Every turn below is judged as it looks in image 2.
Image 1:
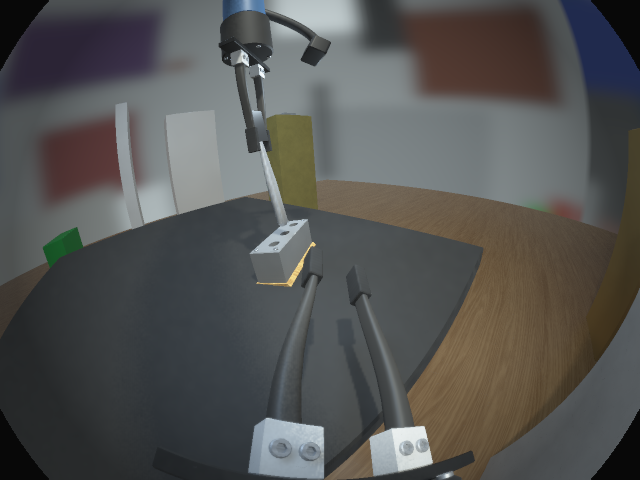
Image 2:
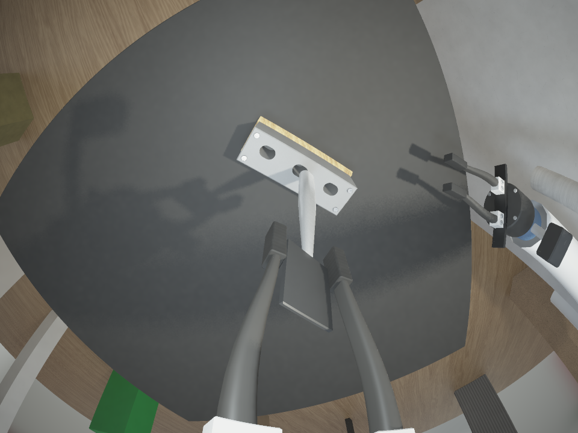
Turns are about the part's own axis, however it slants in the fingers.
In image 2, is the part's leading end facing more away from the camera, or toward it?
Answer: Away
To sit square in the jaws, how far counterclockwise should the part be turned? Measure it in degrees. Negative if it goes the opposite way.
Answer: 17.6
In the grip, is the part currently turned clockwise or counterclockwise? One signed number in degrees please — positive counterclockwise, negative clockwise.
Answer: -17.6
